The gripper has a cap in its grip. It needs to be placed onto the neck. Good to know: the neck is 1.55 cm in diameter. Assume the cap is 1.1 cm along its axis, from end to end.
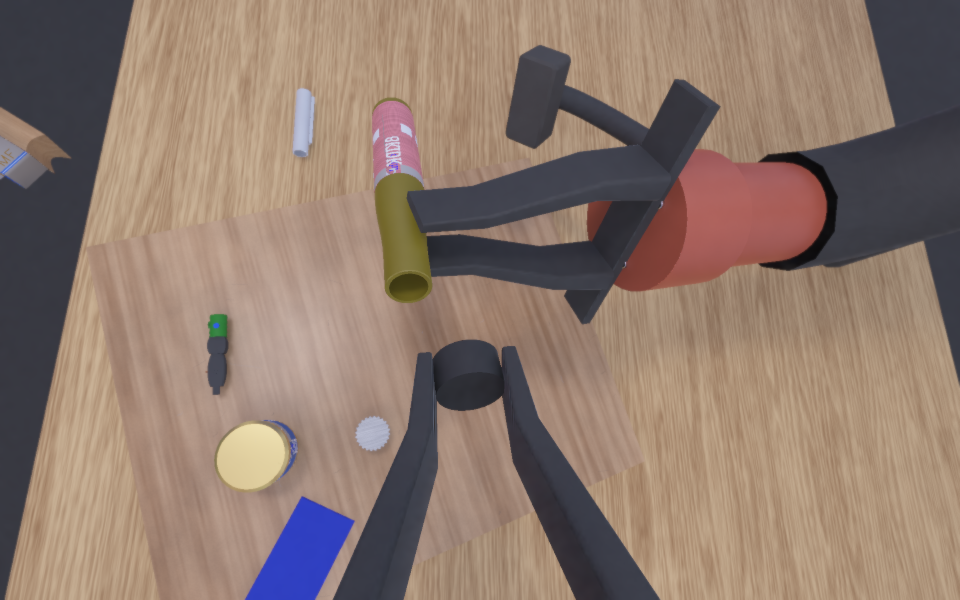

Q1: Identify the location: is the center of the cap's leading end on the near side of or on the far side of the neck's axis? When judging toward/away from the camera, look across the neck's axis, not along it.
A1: Far side
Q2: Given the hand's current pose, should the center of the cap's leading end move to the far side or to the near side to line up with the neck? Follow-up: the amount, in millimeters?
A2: Near side, 4.3 mm
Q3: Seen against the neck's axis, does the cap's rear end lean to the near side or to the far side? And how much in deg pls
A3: 0°
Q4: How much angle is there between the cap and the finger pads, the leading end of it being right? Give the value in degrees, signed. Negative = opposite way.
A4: -5
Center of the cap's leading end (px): [465, 359]
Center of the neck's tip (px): [408, 287]
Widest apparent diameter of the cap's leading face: 67 px
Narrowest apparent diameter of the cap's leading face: 38 px
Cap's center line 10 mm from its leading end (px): [470, 388]
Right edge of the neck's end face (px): [432, 284]
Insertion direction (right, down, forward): [-0.17, -0.73, 0.66]
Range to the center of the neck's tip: 15.5 cm
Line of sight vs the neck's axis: 46°
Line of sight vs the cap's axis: 55°
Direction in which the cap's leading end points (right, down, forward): [-0.17, -0.73, 0.66]
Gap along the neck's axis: 28.3 mm
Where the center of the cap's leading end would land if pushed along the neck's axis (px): [452, 291]
